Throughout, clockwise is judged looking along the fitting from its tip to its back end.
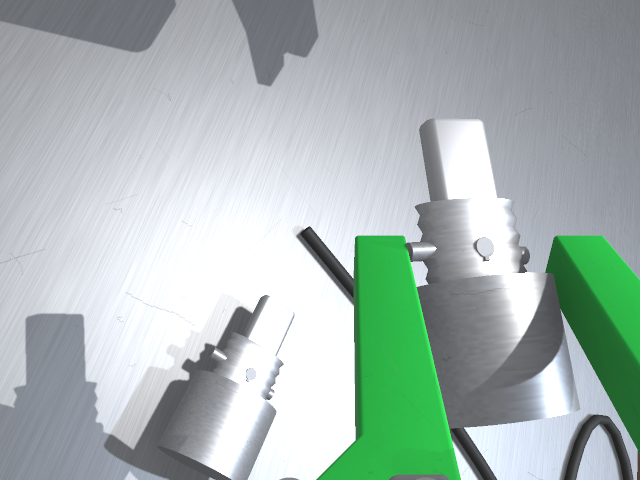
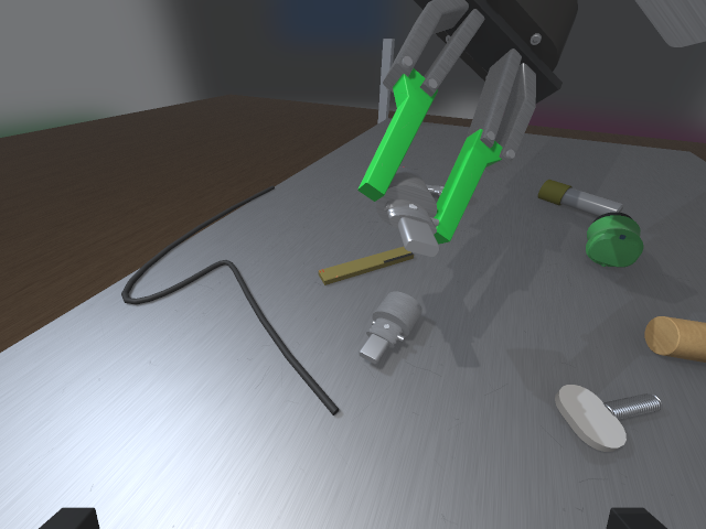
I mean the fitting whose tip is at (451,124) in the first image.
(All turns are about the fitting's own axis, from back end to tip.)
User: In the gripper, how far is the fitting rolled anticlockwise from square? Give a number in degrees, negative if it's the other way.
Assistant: 17
